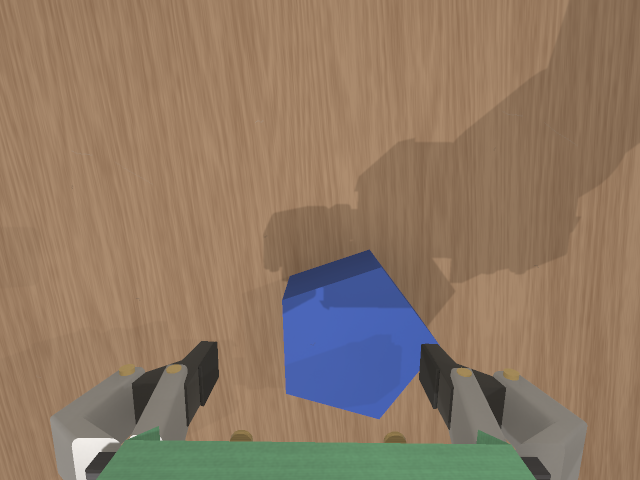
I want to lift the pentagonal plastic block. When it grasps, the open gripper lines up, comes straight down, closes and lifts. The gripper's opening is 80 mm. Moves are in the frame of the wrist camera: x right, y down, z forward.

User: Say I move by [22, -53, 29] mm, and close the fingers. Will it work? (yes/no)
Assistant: no
